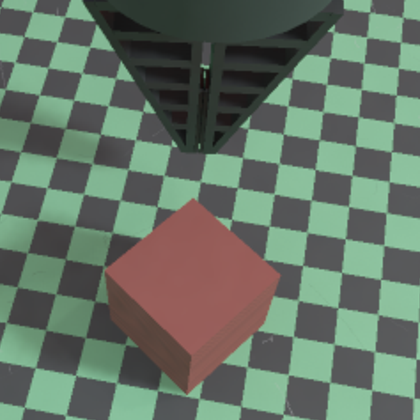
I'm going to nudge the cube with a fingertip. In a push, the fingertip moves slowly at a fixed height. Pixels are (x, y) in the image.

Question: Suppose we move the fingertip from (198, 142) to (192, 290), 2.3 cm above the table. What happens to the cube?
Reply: It slides along with almost no turn.
